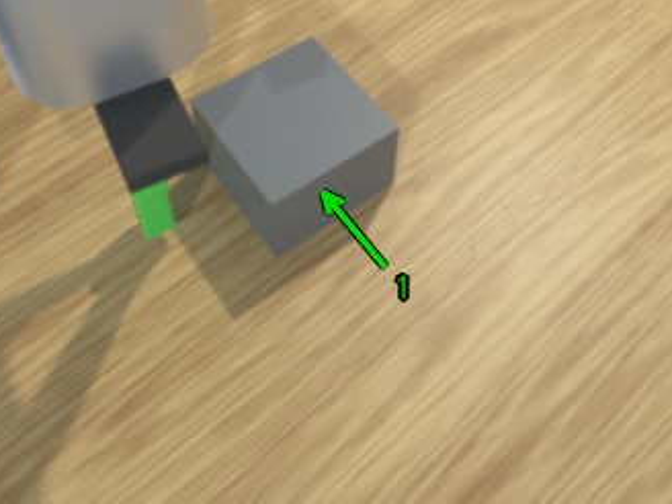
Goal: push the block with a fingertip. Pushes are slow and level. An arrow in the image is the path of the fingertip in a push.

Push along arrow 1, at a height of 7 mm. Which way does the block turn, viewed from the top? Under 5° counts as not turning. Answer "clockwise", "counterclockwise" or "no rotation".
no rotation
